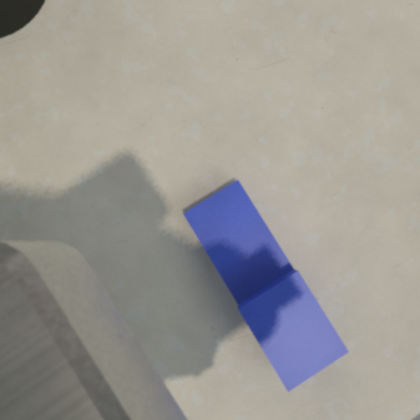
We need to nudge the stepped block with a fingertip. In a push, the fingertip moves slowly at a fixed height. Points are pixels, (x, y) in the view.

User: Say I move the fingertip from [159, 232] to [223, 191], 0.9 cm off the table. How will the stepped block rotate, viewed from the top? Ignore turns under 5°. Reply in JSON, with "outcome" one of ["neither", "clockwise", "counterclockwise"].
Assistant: {"outcome": "clockwise"}

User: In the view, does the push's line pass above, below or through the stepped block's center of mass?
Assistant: Above it

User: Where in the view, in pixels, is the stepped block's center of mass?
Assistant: [271, 294]

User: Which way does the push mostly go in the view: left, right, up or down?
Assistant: right
